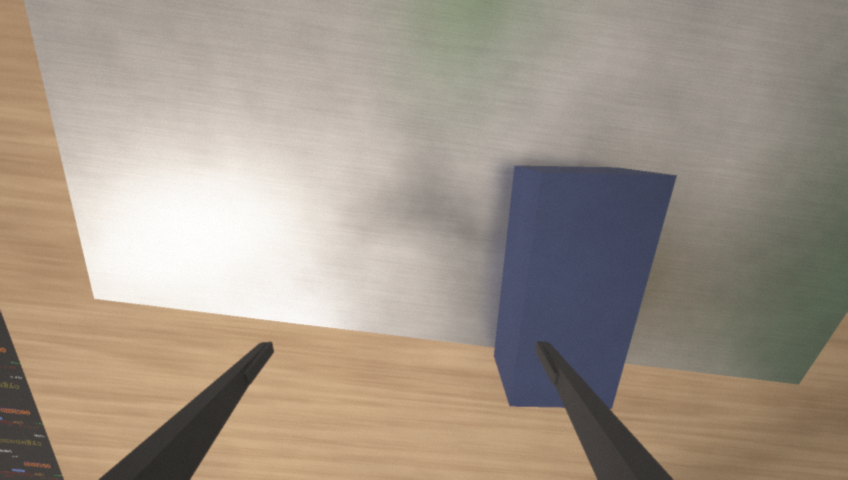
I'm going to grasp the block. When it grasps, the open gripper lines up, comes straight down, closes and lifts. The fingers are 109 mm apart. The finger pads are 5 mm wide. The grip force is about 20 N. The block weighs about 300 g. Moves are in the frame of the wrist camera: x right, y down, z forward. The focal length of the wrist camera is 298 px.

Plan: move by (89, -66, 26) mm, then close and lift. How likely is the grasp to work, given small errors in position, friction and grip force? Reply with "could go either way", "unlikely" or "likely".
likely
